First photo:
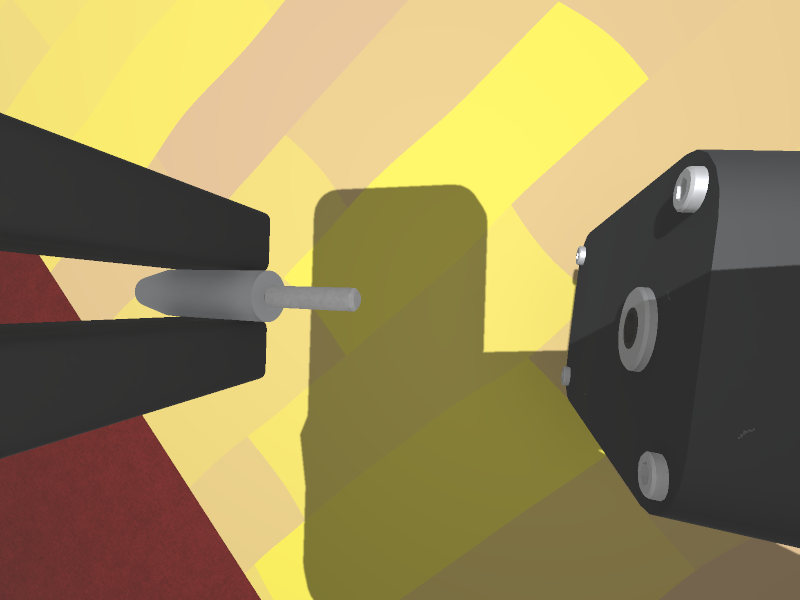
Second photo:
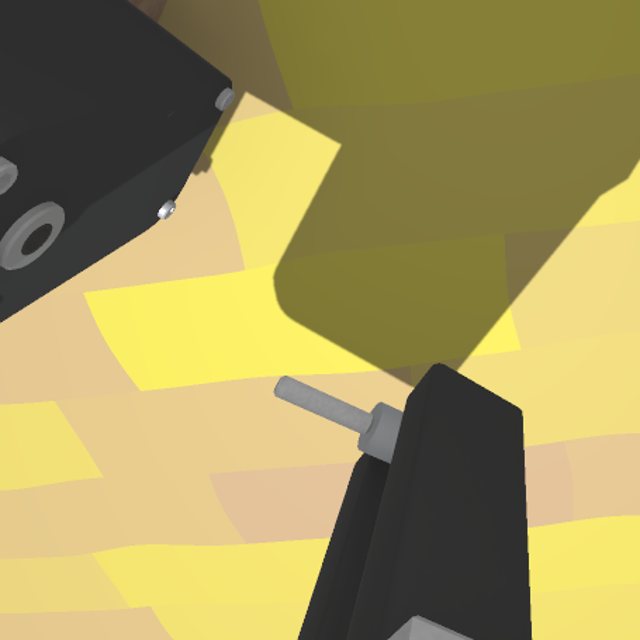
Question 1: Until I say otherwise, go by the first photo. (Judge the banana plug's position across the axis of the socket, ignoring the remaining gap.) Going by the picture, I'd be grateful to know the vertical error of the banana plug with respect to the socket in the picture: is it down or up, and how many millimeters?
Down, 0.8 mm
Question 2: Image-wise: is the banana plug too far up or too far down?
Too far down
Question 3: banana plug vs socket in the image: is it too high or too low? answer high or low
low
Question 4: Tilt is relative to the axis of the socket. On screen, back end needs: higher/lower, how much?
Higher, 4.4°
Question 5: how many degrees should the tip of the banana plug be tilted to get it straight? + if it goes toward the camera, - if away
-5.9°
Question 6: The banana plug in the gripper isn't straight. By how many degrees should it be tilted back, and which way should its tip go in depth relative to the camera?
5.9°, tip away from the camera
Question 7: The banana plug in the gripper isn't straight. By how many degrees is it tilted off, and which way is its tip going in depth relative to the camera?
5.9°, tip toward the camera
